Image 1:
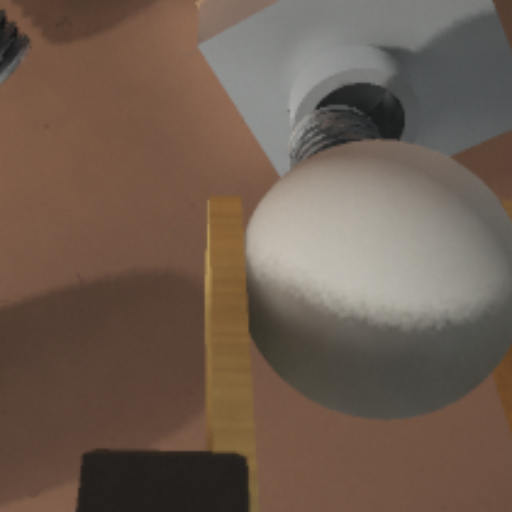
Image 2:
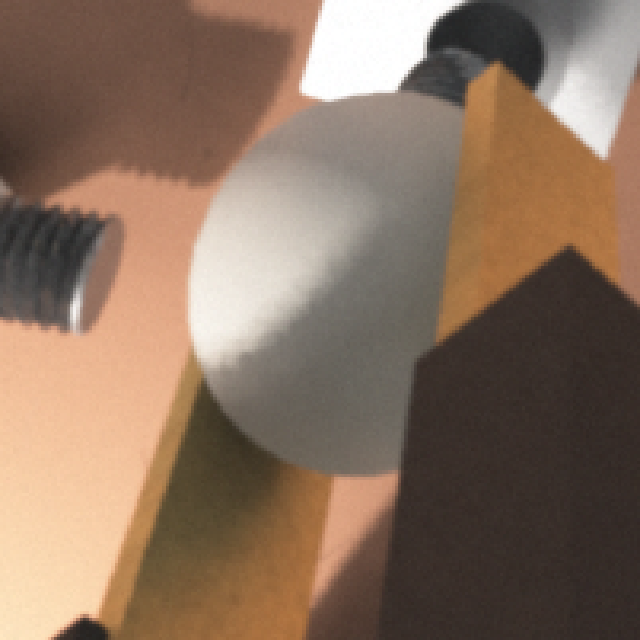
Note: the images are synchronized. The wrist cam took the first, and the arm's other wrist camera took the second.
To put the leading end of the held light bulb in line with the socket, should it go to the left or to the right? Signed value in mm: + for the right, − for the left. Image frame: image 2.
+1.4
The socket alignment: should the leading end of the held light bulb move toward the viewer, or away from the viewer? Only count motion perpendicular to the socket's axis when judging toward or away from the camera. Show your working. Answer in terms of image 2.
Image 2: leading end at (454, 104), socket at (484, 57)
Image 1: leading end at (332, 146), socket at (356, 125)
Let g be the gap along the axis, d the offset away from image 2's camera, and s the offset to the right in image 2
s ≈ -1.4 mm
In image 2 it looks 5.9 mm out along the axis: 0.5 g + 0.86 d + 0.01 s = 5.9
In image 1 it looks -4.1 mm across the axis (right is positive): -0.99 d + 0.15 s = -4.1
Solving: g = 5.1 mm, d = 3.9 mm
=> Toward
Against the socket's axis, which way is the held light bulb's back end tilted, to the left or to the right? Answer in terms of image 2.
Left
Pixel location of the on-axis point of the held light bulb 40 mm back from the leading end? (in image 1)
(389, 323)
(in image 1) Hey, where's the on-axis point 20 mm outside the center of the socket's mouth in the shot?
(377, 202)
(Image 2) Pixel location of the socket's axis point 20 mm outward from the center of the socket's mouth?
(450, 156)
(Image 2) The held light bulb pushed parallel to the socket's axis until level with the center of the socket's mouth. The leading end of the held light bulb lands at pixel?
(463, 82)
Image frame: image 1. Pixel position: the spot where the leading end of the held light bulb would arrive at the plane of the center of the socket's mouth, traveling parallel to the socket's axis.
(329, 129)
